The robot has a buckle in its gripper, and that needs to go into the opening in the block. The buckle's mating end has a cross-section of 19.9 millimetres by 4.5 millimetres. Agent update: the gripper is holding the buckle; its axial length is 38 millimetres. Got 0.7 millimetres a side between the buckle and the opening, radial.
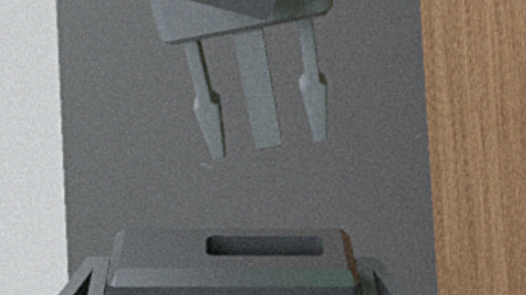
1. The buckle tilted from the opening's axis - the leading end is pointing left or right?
right

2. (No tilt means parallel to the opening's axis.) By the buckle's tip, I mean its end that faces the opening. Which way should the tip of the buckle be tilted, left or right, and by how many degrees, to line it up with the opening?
Left, 11 degrees
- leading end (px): [268, 142]
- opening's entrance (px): [264, 245]

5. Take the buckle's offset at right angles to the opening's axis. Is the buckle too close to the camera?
Yes.
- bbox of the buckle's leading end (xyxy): [212, 125, 327, 159]
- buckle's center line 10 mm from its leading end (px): [257, 82]
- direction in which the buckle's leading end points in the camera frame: [0.19, 0.73, 0.66]
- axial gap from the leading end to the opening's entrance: 22.2 mm
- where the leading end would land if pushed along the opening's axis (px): [264, 254]
